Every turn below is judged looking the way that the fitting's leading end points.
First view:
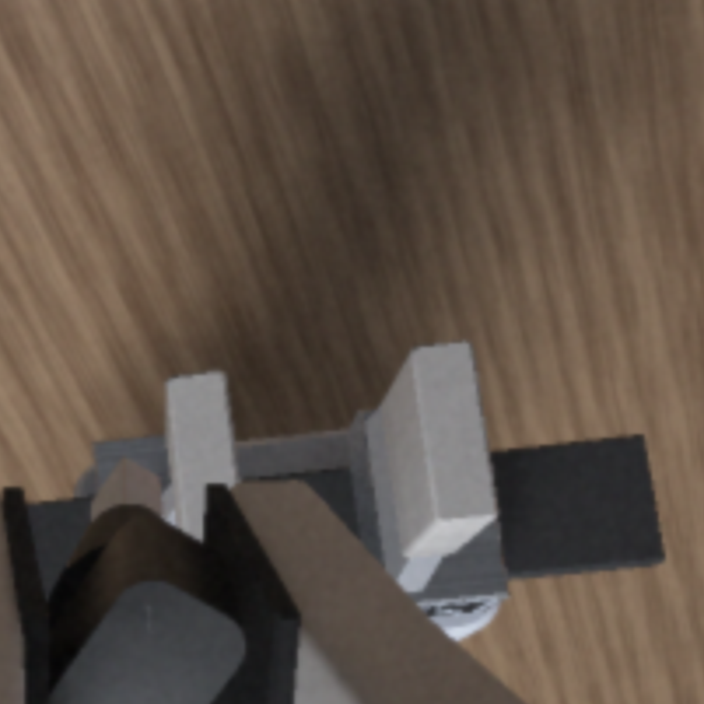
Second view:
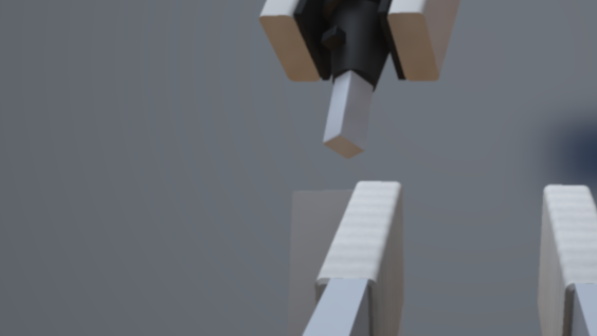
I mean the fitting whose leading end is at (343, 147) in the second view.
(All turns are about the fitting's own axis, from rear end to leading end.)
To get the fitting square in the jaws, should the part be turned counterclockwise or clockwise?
counterclockwise
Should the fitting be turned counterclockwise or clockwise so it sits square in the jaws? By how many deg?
30.5° counterclockwise
